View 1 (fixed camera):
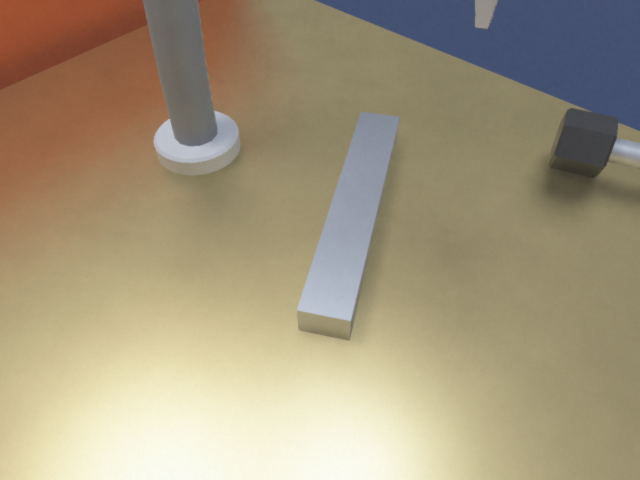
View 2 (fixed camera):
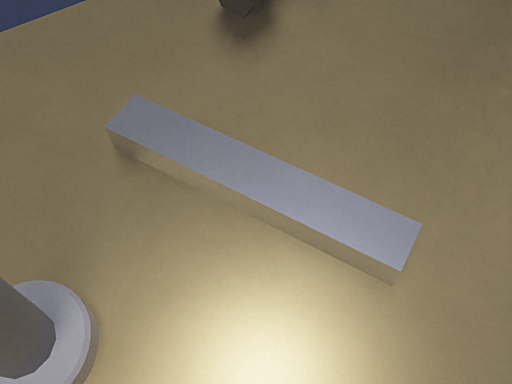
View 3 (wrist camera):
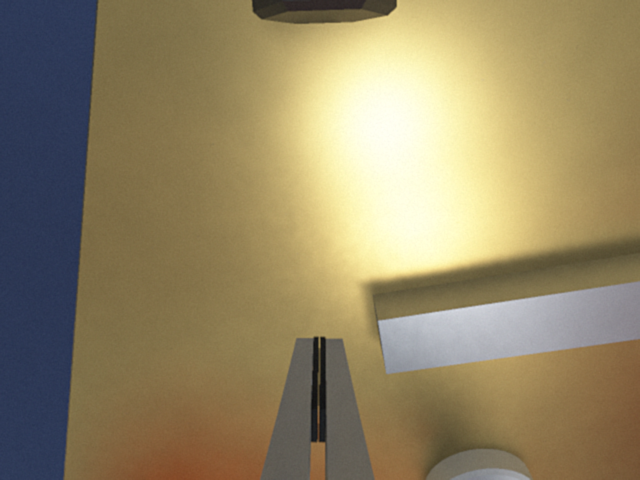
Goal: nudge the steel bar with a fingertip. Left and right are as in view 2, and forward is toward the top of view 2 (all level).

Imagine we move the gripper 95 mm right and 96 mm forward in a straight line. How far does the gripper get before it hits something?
All the way
